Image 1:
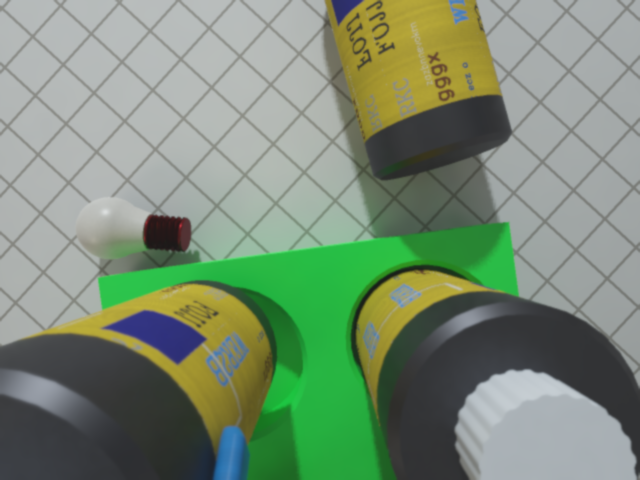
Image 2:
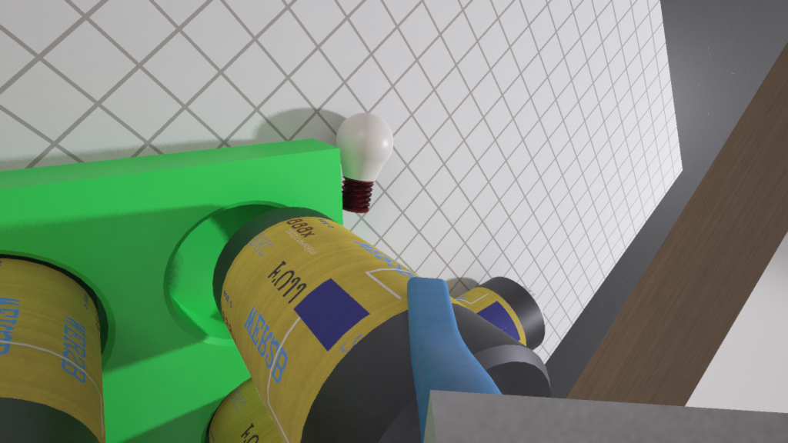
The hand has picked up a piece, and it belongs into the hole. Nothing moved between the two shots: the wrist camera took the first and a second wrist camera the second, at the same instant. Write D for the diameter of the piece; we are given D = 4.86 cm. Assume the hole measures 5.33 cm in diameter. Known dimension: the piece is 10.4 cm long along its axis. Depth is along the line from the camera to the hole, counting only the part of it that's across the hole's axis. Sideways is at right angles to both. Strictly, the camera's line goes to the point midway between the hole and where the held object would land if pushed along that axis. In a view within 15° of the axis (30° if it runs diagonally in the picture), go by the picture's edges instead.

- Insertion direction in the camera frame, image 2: [-0.57, -0.31, 0.76]
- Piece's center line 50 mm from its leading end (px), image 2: (354, 348)
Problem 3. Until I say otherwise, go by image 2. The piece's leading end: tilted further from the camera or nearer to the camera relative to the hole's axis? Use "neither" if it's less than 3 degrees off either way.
neither
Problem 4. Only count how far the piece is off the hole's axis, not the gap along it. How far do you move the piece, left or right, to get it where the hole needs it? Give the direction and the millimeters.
9 mm left
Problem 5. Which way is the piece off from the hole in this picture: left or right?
right
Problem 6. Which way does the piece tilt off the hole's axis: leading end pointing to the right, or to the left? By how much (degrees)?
0 degrees
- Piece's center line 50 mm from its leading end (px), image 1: (135, 419)
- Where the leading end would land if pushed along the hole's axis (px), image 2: (274, 259)
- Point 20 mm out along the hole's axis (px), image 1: (214, 384)
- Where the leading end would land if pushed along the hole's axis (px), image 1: (213, 343)
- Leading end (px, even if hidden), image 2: (285, 272)
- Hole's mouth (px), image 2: (252, 276)
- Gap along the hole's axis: 12 mm
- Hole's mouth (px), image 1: (228, 365)
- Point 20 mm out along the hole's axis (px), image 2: (271, 300)
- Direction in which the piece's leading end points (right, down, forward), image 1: [0.03, -0.02, 1.00]
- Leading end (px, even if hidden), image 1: (204, 352)
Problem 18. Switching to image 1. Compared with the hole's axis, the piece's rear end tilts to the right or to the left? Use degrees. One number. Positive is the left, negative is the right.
1
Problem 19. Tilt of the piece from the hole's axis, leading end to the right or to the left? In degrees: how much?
Right, 1 degree
